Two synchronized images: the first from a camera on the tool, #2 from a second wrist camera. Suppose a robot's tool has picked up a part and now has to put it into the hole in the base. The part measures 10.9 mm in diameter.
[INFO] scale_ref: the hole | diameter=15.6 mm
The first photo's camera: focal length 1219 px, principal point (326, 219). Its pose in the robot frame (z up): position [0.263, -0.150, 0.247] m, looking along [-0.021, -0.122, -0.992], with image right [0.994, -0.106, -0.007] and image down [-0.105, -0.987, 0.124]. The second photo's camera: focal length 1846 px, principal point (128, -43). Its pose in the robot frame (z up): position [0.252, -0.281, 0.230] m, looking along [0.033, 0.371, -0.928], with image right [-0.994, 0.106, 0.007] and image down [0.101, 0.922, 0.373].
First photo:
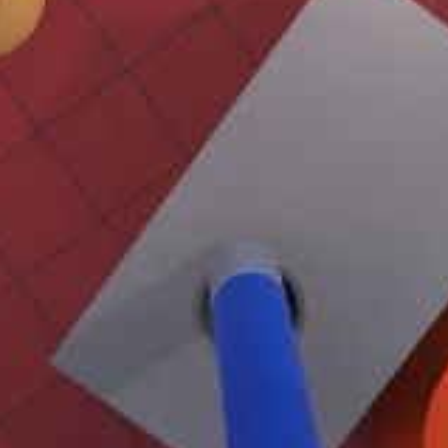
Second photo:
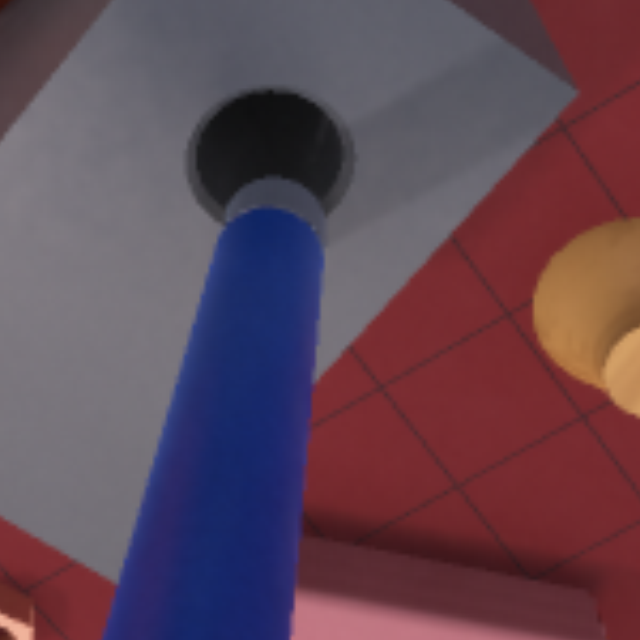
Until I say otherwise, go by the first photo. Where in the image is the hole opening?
(248, 312)

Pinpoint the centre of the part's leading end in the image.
(243, 271)

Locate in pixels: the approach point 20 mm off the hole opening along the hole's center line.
(238, 340)

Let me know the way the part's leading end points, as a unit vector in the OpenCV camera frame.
[-0.13, -0.36, 0.92]

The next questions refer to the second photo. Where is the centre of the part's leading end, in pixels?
(275, 225)

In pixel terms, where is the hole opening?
(270, 162)

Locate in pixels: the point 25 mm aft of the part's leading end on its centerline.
(261, 300)

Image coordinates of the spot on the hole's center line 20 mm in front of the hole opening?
(286, 261)

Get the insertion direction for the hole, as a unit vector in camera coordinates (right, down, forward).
[-0.01, -0.37, 0.93]

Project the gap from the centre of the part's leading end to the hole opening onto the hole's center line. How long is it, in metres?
0.001 m

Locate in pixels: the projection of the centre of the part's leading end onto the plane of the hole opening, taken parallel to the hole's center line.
(274, 218)

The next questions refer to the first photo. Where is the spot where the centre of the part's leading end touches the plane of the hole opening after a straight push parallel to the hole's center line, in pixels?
(244, 270)

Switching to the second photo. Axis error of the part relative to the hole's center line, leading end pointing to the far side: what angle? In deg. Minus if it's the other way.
+15

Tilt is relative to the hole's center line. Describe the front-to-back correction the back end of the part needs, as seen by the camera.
Leaning away from the camera

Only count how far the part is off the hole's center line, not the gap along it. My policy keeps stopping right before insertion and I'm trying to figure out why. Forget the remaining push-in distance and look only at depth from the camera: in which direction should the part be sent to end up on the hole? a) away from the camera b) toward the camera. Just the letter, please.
b
